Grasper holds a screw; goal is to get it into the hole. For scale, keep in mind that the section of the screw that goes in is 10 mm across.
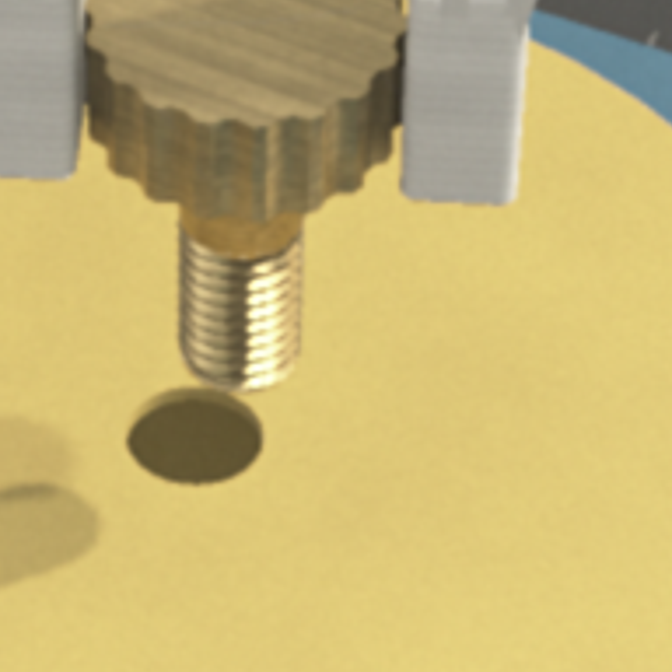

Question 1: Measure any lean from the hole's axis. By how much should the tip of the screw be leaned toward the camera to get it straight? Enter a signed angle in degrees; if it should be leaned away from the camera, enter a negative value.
4.1°

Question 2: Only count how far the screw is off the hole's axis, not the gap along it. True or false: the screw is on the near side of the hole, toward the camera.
True

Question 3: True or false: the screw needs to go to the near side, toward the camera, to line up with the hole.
False

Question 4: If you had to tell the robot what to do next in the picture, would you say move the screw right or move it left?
I'd say move it left.

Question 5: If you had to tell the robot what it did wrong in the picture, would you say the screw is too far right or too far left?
I'd say it's too far right.

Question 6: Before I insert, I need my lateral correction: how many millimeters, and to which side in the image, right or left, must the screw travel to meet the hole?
4 mm, left
